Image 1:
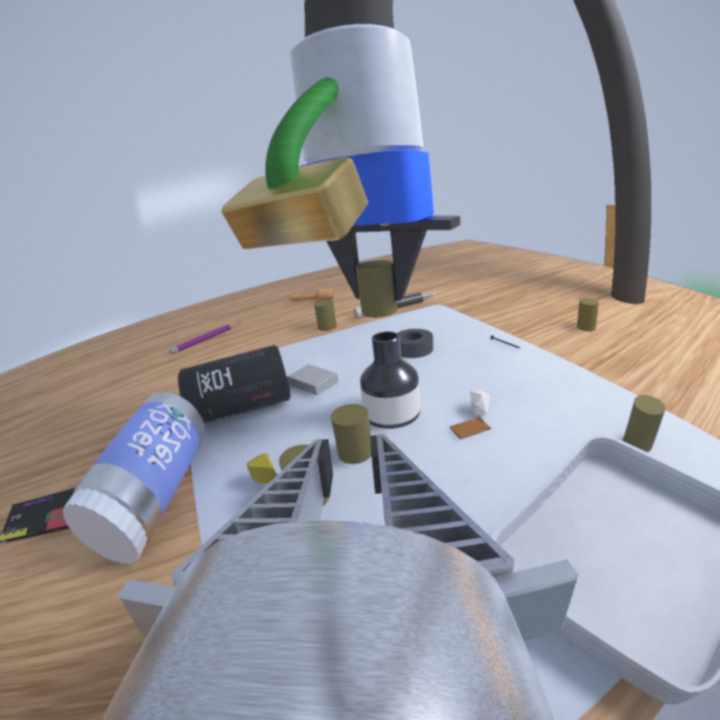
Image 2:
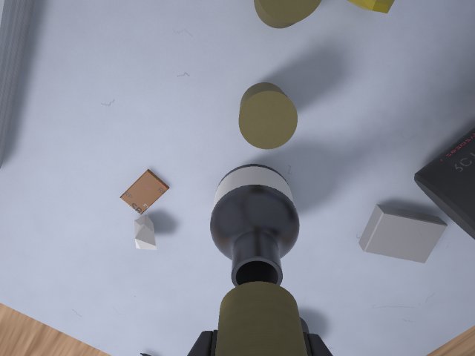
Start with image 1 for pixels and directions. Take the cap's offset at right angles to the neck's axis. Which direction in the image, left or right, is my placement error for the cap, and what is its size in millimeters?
Left, 2.3 mm

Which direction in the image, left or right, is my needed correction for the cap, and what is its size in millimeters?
Right, 2.3 mm

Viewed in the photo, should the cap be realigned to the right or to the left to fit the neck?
Right

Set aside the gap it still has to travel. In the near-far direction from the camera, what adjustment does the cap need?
Move it farther from the camera.

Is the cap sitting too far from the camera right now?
No
